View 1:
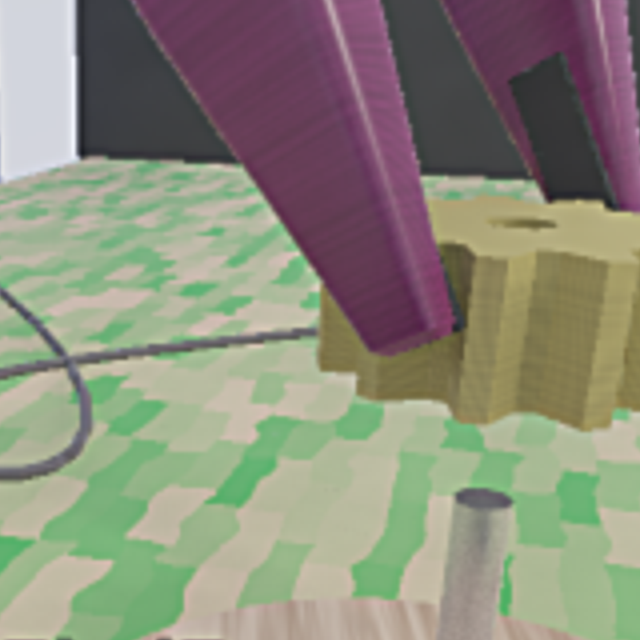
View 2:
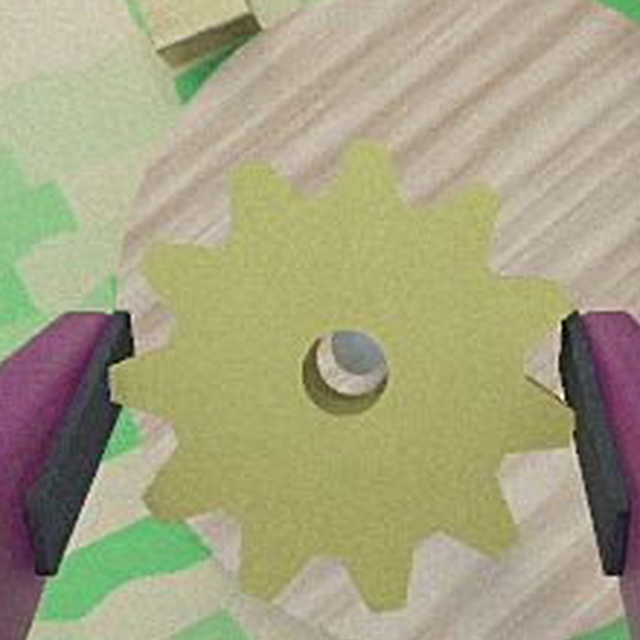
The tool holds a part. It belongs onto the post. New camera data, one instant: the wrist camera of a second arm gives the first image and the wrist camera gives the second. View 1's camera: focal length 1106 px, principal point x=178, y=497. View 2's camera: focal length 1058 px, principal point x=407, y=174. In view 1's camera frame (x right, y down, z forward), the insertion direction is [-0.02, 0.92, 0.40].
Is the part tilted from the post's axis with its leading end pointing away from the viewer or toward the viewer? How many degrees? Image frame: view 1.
0°

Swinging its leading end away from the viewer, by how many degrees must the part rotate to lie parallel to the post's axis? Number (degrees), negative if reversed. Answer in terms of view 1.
0
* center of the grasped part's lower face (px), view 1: x=501, y=368
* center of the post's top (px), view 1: x=483, y=498
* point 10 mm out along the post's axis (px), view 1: x=491, y=438
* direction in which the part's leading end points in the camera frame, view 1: [-0.01, 0.92, 0.40]
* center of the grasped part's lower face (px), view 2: x=353, y=357
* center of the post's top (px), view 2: x=360, y=346
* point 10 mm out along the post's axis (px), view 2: x=357, y=351
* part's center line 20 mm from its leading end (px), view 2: x=345, y=372
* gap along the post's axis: 21.2 mm
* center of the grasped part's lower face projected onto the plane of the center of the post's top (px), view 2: x=360, y=345
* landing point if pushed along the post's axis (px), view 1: x=483, y=499

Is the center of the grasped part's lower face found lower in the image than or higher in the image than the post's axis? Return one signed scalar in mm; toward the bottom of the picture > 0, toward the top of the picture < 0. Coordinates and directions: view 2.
-0.1
